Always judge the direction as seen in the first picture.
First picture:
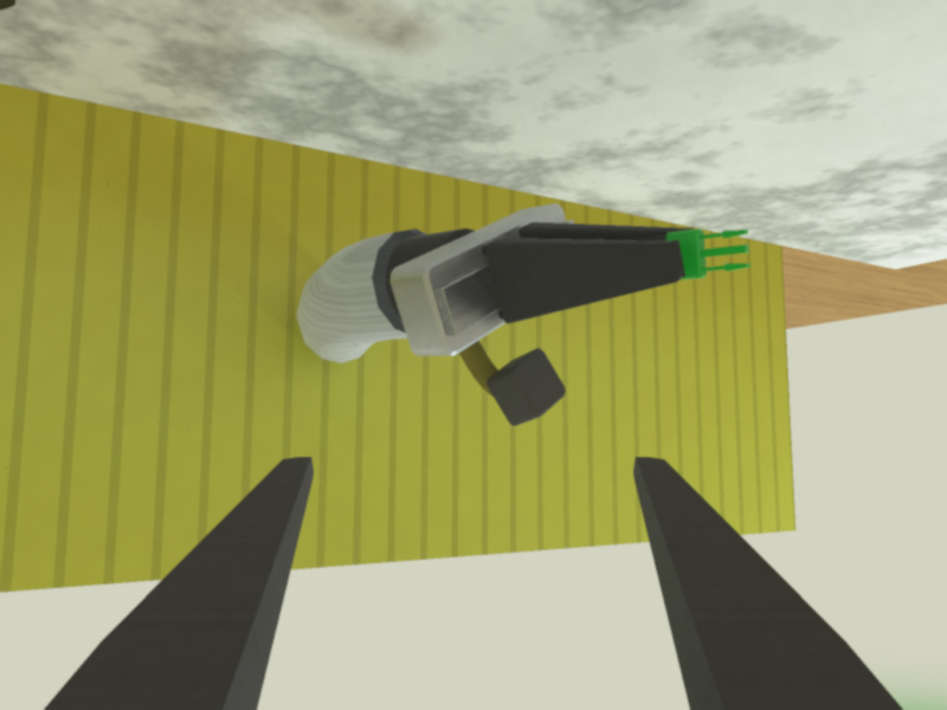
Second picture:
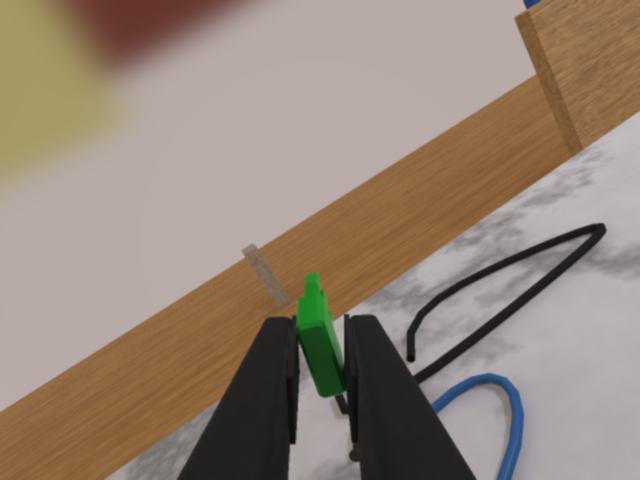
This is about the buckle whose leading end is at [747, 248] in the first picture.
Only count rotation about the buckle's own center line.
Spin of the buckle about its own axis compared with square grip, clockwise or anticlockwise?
Clockwise
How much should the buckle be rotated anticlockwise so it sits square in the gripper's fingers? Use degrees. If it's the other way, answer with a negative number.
16
